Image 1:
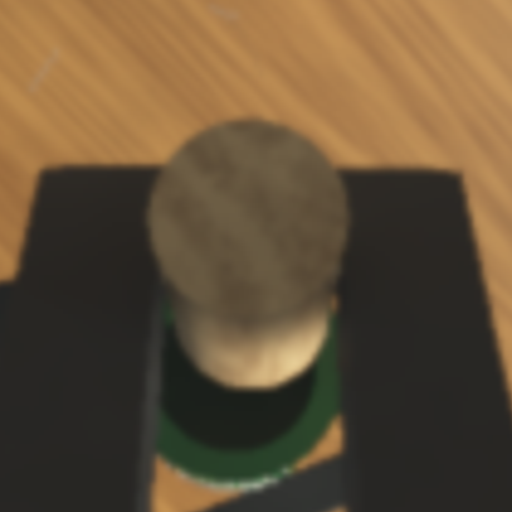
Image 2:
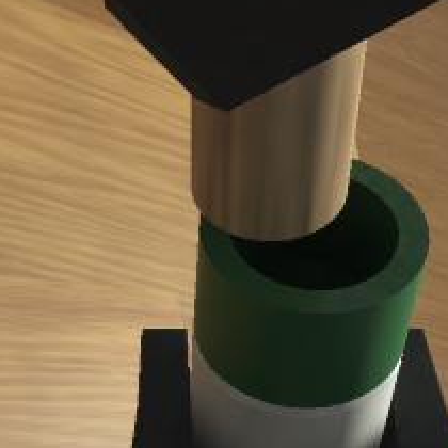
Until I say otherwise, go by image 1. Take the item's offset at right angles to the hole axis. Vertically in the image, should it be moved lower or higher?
Lower
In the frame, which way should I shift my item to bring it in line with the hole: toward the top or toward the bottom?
bottom
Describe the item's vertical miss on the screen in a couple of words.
Too far up
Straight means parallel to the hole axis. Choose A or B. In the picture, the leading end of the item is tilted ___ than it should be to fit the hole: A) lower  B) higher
A
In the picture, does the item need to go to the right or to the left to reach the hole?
It needs to go to the left.
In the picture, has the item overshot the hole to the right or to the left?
It has overshot to the right.
